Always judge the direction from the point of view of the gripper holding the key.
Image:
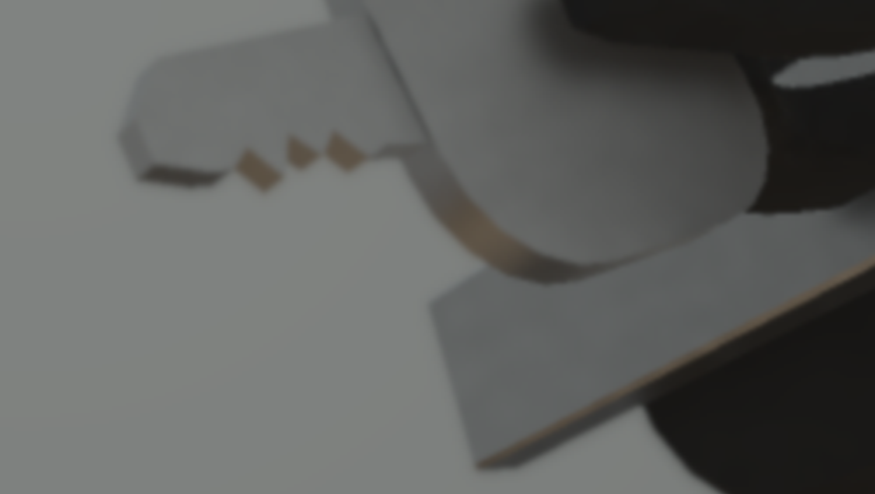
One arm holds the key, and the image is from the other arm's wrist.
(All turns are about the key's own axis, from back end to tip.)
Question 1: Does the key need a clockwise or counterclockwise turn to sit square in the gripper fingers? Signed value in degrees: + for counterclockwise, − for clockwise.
-1
